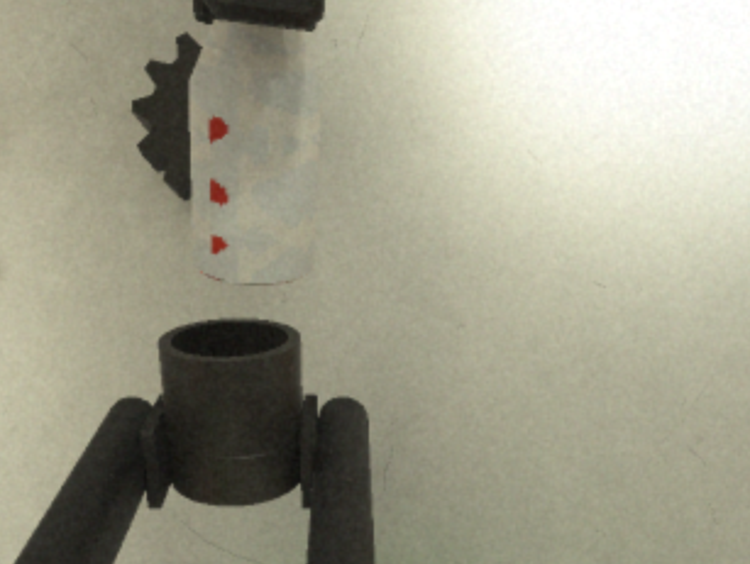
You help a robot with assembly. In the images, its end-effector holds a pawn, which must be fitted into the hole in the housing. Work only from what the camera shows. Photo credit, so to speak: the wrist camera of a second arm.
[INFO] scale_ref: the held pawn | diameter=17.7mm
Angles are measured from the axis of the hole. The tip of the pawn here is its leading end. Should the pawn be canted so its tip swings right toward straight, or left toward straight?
Right
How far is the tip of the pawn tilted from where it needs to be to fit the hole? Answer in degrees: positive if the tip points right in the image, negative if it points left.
-3°
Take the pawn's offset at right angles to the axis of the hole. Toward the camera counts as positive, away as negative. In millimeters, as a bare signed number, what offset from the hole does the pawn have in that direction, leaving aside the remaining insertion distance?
3
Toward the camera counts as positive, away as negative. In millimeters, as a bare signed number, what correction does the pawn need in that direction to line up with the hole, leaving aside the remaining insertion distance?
-3
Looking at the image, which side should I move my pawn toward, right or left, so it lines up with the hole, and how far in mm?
Left, 4 mm
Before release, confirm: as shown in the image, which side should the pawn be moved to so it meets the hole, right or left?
Left
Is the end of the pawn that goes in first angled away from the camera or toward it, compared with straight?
away
